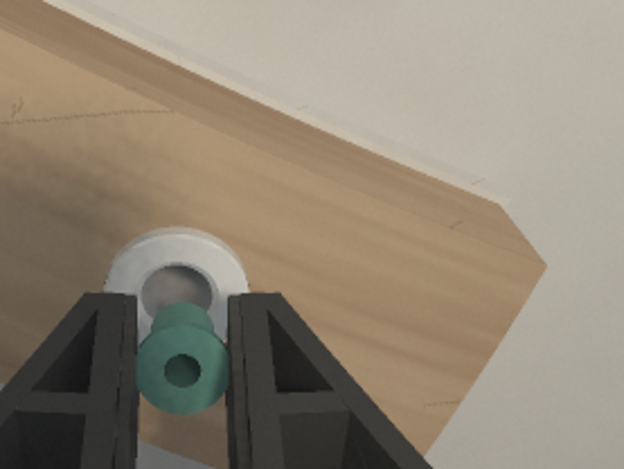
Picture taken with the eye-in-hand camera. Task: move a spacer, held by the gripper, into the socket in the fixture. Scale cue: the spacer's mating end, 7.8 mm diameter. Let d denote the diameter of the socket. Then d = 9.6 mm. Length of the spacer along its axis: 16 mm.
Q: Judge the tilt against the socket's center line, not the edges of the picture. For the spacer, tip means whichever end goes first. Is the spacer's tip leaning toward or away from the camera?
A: It's leaning away from the camera.

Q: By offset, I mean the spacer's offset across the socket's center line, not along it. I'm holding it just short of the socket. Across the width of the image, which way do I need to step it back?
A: To the left.

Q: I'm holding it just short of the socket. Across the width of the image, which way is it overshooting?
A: To the right.
